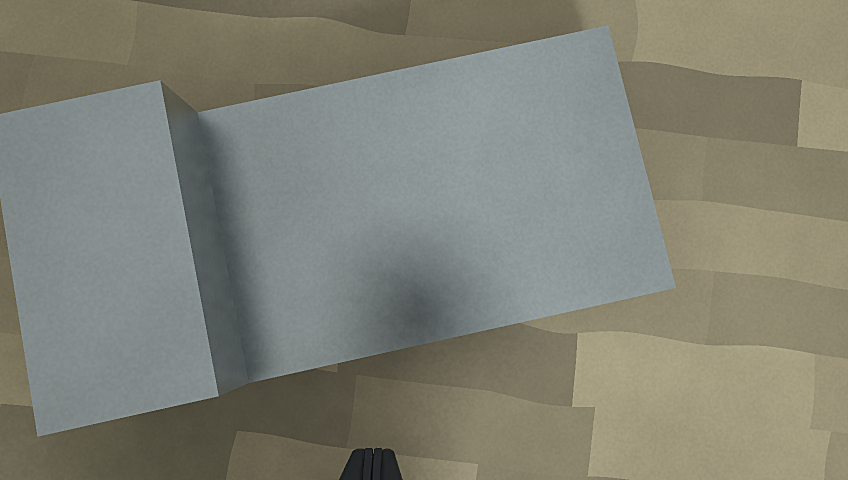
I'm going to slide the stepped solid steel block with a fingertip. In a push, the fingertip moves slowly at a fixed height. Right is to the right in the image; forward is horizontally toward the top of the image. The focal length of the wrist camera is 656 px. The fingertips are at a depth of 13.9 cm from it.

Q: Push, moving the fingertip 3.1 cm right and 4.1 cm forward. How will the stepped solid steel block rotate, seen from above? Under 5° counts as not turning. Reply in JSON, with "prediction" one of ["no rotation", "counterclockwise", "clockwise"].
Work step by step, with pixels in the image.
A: The push goes from (374, 455) to (515, 260).
In the image, it goes mostly up.
The center of mass is at (309, 228).
The push's line passes right of the center of mass.
Pushing up, right of the center of mass, turns it counterclockwise.
Answer: {"prediction": "counterclockwise"}
